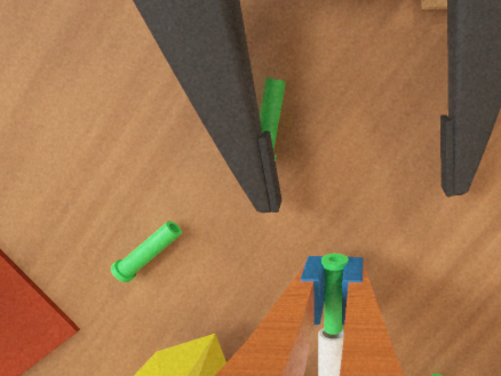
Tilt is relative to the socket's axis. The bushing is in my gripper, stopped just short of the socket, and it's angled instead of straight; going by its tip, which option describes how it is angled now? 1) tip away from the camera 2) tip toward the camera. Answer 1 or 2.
1

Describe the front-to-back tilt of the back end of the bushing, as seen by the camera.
Leaning toward the camera

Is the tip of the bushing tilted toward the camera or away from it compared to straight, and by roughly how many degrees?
Away from the camera, 3.9°
